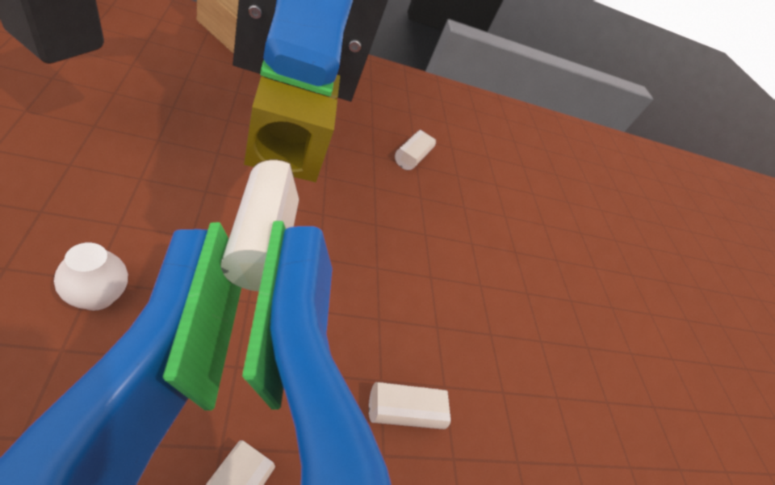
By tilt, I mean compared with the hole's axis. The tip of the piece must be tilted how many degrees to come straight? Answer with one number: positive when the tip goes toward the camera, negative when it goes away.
+5°

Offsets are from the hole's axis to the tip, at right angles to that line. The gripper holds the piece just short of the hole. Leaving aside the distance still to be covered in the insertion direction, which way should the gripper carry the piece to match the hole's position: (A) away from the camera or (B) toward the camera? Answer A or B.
B

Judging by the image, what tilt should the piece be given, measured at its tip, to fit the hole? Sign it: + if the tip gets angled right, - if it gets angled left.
-2°

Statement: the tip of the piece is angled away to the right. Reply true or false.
true

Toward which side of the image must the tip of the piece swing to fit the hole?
Left

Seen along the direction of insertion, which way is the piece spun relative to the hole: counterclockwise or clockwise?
It's spun counterclockwise.

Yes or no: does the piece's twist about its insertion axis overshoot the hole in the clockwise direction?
No

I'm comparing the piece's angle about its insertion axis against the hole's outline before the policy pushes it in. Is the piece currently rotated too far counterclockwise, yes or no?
Yes.
